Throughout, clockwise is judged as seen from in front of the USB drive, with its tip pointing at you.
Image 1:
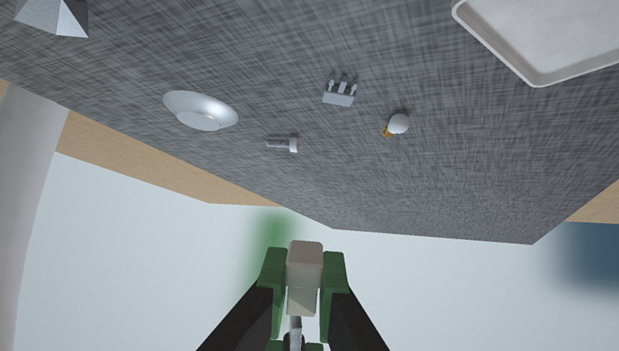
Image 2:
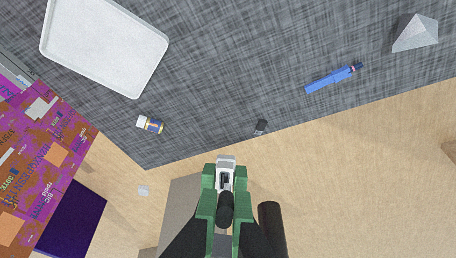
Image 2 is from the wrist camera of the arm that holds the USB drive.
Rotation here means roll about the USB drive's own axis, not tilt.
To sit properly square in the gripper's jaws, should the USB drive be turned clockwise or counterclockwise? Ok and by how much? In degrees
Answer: clockwise, 7 degrees
